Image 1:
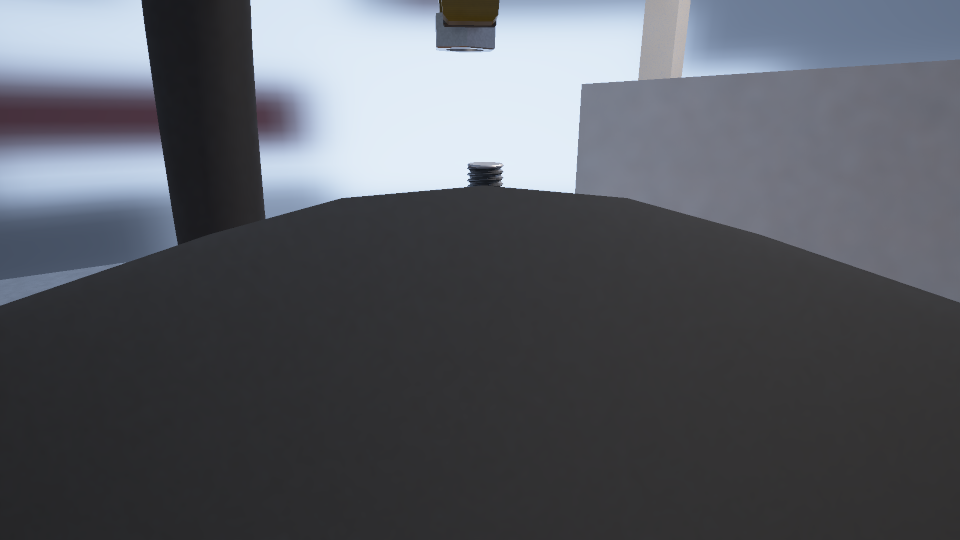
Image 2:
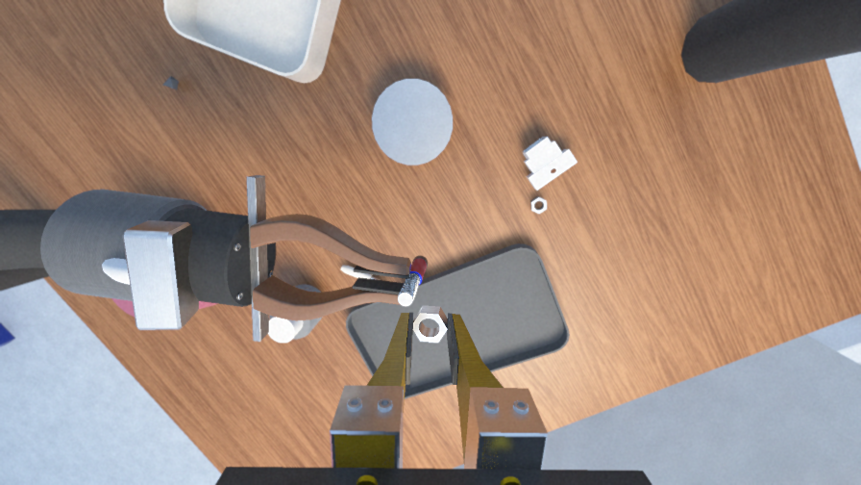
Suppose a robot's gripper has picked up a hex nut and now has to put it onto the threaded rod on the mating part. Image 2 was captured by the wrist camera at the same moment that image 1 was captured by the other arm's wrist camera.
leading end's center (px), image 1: [464, 50]
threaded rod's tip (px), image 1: [485, 163]
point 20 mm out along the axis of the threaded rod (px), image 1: [485, 82]
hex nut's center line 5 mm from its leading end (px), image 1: [464, 30]
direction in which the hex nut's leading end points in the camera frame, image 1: [-0.02, 0.94, 0.34]
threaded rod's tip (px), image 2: [405, 299]
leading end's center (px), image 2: [431, 319]
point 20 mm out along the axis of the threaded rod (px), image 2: [398, 315]
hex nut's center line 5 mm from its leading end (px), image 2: [430, 324]
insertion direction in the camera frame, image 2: [0.11, -0.28, 0.95]
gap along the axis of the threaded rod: 29.5 mm
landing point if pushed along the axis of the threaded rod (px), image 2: [436, 295]
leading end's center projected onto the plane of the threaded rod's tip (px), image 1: [465, 156]
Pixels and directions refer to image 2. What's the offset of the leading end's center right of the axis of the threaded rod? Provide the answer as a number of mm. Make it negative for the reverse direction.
17.8
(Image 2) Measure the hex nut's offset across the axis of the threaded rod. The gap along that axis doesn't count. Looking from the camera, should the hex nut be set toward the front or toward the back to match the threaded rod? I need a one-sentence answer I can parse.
It should be set toward the back.
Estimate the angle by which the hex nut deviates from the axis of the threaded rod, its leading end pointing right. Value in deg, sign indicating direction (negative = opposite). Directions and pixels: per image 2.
2
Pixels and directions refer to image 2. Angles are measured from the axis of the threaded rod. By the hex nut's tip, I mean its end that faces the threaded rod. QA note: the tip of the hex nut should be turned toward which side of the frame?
Left
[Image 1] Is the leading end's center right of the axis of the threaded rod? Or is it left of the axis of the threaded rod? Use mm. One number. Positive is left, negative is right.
5.6
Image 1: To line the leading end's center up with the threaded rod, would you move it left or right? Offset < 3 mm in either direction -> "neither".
right
